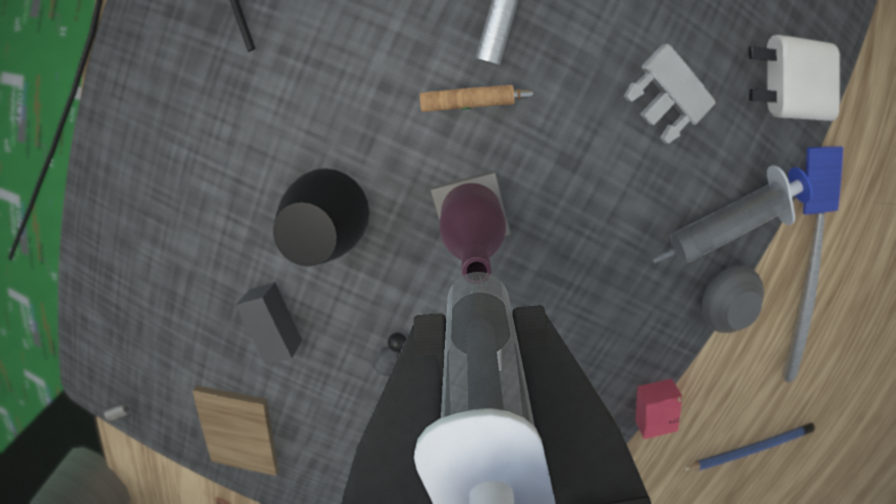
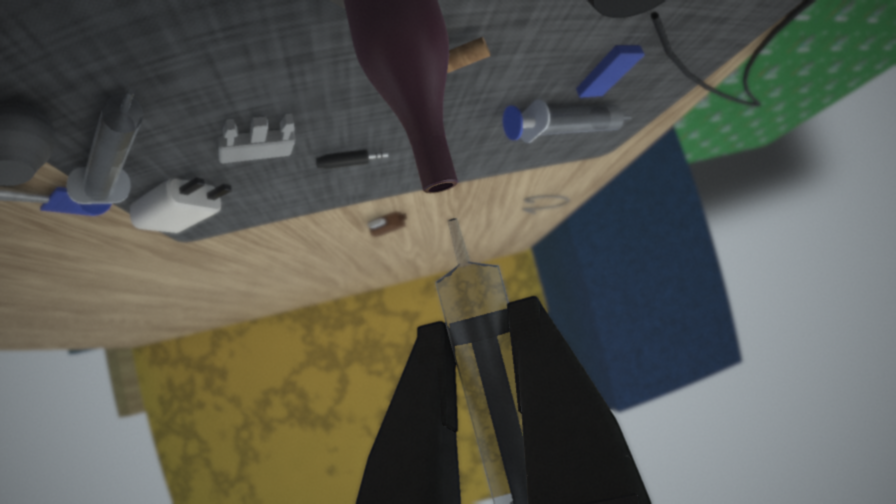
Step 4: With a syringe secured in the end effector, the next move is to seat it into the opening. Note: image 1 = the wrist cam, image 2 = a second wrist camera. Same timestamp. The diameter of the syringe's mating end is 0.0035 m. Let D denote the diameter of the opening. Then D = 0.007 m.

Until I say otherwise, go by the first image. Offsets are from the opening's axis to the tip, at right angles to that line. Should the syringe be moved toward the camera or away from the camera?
away from the camera
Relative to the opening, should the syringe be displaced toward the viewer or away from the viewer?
Away from the viewer
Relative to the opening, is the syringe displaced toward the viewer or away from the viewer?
Toward the viewer
